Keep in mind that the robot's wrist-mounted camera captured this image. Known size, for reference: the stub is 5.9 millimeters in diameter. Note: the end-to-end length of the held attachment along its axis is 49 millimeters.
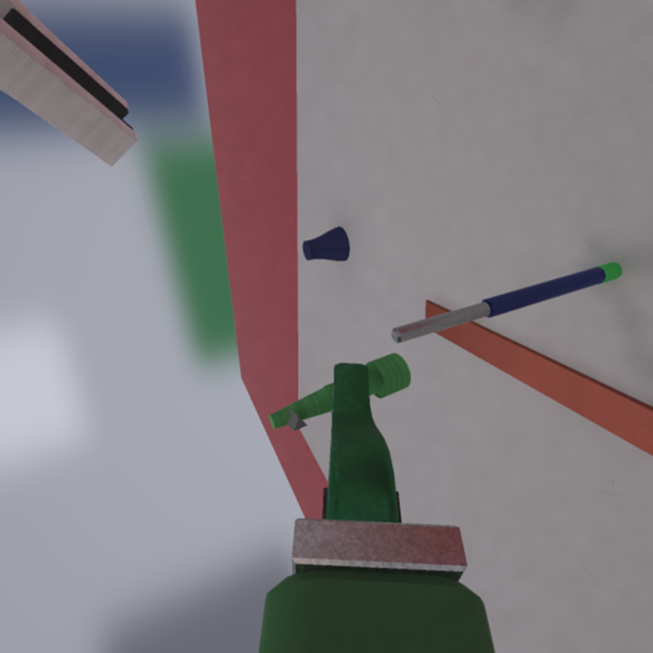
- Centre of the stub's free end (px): (394, 336)
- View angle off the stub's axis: 60.3°
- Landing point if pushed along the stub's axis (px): (405, 368)
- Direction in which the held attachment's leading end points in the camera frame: [0.87, -0.29, 0.39]

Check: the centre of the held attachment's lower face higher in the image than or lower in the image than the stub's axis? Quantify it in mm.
12 mm lower

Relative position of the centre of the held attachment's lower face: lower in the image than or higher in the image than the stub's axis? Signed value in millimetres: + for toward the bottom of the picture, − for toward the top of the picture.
12

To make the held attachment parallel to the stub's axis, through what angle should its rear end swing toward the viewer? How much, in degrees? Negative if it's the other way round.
-1.5

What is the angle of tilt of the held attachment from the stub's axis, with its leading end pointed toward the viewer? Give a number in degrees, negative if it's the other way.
-1.5
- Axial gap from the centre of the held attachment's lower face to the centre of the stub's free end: 2 mm
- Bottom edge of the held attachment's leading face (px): (406, 387)
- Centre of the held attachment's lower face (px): (399, 370)

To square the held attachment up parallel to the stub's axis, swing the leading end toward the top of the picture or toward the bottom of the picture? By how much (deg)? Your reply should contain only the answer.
3.0° down
